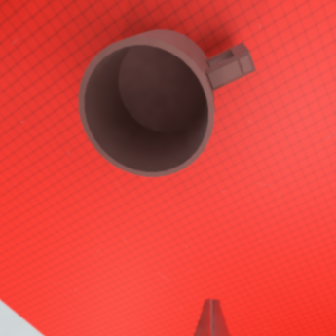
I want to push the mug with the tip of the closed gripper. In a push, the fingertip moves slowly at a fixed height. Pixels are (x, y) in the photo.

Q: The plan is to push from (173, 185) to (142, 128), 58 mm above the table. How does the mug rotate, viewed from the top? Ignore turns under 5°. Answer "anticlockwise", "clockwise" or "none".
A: clockwise
